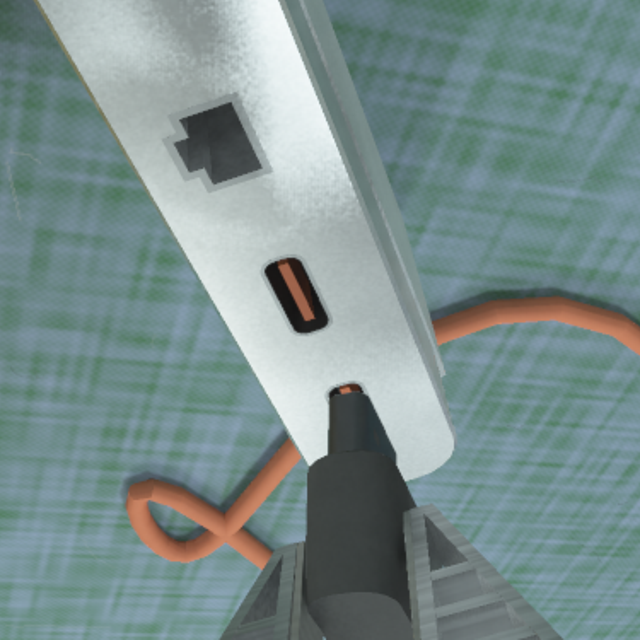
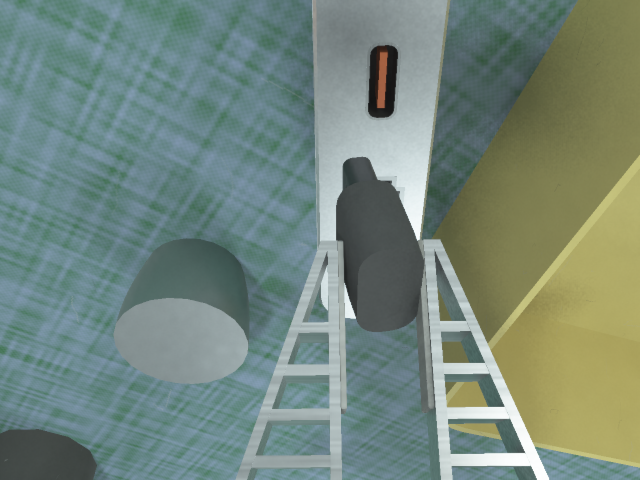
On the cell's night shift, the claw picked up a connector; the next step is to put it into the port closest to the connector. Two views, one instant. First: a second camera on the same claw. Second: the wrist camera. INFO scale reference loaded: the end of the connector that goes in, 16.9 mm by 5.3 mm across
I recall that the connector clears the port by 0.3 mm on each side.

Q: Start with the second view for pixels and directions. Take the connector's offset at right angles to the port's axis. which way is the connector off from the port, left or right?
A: left
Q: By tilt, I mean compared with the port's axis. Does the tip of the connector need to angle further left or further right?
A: Further right
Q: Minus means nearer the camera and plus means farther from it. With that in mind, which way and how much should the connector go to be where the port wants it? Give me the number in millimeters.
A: -5.2 mm
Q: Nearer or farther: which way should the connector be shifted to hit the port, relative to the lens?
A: Nearer
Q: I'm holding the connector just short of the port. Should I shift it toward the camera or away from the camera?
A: I should shift it toward the camera.
